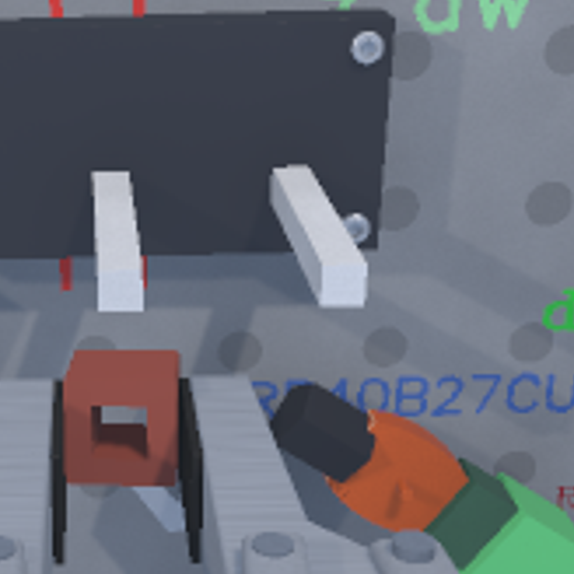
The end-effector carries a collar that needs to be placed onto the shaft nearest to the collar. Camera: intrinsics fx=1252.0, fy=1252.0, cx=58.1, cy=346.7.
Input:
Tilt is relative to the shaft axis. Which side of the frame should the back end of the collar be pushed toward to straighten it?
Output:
Right

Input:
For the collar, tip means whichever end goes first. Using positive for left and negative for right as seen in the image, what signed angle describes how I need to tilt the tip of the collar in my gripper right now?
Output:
6°

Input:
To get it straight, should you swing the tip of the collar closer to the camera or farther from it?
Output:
closer

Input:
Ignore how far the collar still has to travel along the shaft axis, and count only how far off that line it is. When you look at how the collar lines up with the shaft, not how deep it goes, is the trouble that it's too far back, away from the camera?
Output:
Yes
